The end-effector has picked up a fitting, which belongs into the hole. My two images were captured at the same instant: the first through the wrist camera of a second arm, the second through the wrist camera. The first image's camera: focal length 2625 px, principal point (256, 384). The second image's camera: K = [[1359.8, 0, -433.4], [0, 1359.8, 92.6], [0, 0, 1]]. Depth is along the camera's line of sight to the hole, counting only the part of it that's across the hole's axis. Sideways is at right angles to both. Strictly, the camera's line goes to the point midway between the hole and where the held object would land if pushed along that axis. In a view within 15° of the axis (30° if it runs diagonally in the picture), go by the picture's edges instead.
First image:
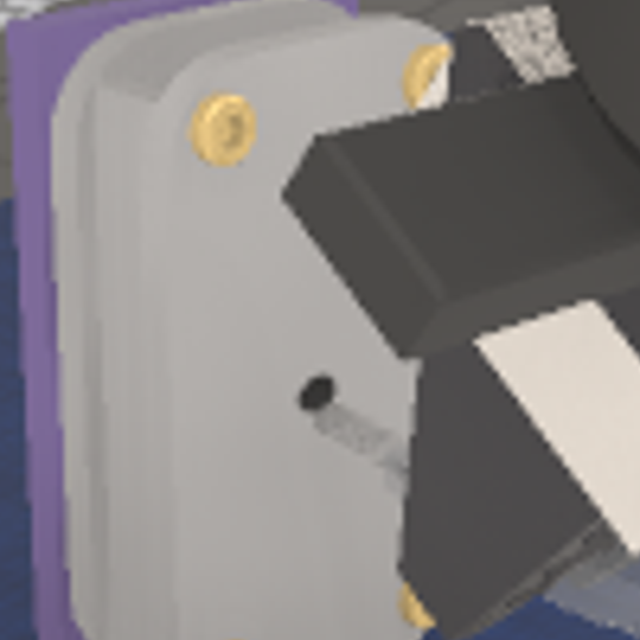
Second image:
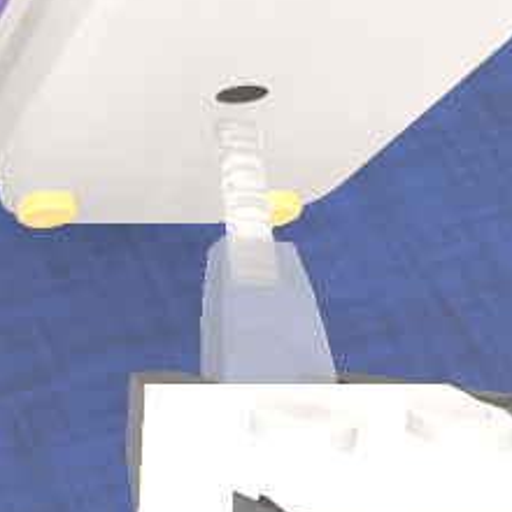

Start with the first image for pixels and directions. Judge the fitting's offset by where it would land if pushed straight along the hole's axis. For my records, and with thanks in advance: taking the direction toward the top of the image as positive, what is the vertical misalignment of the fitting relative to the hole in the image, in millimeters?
-1.5 mm
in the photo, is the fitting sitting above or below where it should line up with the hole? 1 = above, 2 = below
2
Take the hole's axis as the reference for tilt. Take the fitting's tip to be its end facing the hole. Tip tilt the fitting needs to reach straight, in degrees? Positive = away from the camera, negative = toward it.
-6.6°
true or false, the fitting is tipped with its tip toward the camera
false
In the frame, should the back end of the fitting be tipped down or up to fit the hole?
up
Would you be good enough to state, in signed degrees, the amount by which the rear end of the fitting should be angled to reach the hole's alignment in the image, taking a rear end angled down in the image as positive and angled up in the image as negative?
-3.6°
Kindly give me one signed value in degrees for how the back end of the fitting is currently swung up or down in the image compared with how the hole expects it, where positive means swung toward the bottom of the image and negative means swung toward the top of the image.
+3.6°
